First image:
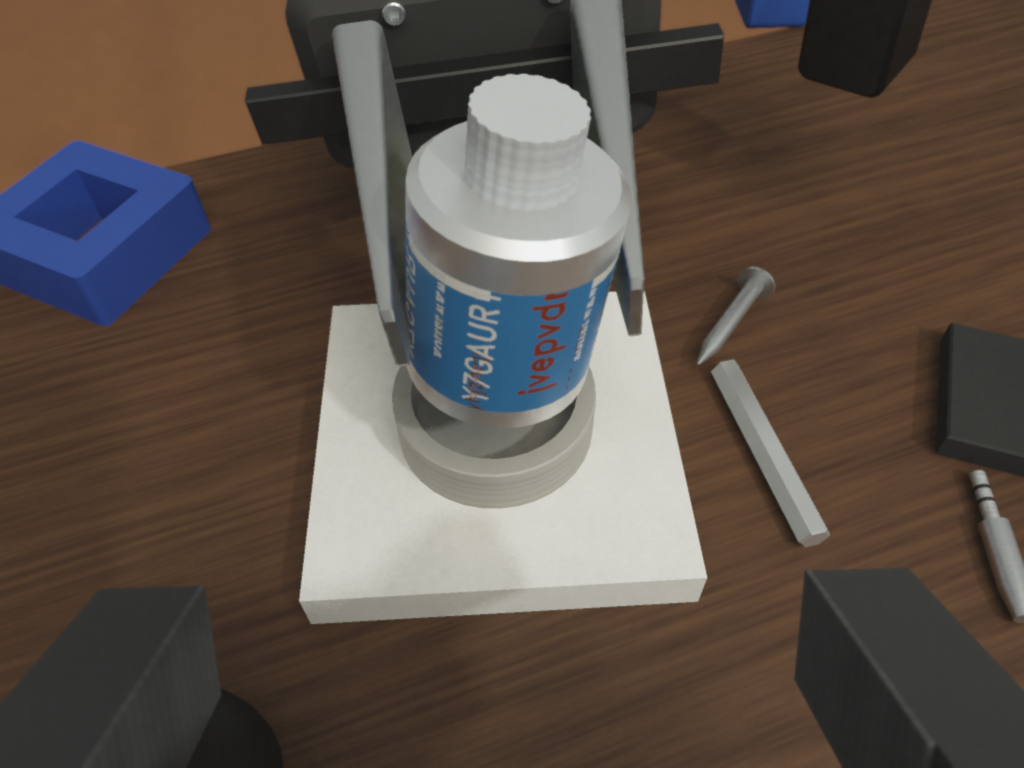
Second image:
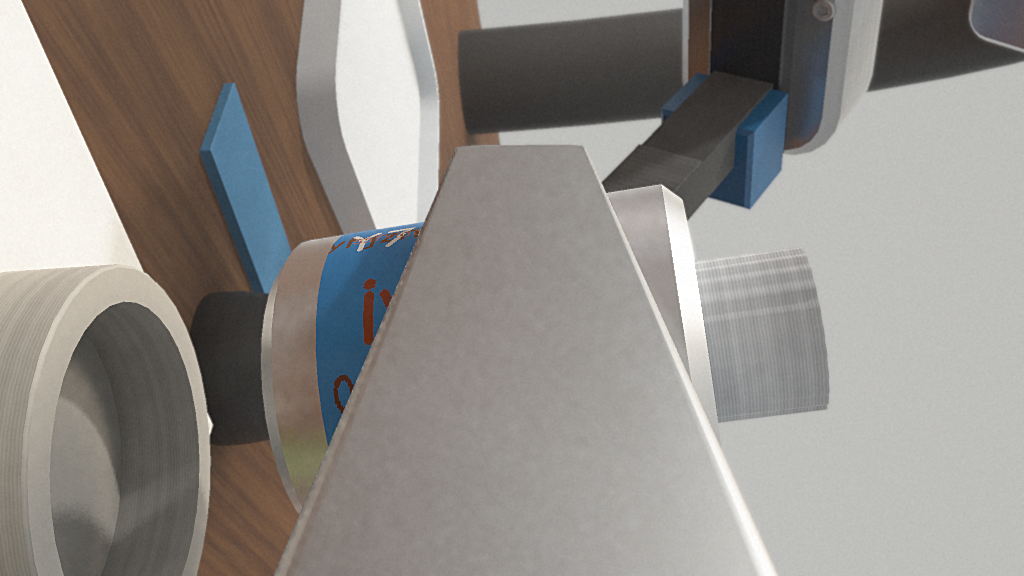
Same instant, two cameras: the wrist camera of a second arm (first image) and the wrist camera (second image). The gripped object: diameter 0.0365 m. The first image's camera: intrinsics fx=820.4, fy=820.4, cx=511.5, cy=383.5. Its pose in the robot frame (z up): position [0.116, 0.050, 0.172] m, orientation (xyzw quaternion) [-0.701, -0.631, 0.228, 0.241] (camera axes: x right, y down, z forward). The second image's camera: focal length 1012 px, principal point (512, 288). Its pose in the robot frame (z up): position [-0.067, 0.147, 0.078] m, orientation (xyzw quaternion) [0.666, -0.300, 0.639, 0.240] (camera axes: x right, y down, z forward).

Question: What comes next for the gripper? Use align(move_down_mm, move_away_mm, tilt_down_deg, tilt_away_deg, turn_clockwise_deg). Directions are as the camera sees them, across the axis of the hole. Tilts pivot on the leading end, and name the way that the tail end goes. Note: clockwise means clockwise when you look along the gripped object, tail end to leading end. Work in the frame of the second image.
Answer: align(7.1, -5.1, 4, 6, 0)
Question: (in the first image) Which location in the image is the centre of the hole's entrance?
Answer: (493, 389)
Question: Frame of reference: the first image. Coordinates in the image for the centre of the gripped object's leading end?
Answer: (496, 361)
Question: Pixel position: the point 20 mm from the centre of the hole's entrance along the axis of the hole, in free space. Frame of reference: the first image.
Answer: (490, 330)
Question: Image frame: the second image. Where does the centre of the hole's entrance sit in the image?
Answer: (136, 466)
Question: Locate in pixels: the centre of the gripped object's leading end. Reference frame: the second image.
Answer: (318, 394)
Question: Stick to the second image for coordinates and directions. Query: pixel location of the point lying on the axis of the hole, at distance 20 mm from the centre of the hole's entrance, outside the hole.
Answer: (307, 456)
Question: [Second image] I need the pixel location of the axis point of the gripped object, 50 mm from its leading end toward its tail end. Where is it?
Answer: (742, 337)
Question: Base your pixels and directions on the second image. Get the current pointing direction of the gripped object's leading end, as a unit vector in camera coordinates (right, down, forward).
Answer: [-0.98, 0.14, 0.15]
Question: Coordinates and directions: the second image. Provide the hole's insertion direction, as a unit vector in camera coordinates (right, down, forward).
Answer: [-1.00, 0.06, 0.07]
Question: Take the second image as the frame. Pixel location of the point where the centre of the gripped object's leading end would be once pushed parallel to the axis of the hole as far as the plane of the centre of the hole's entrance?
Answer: (154, 403)
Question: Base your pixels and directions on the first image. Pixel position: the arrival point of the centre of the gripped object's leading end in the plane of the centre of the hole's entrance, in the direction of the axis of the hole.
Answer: (499, 420)
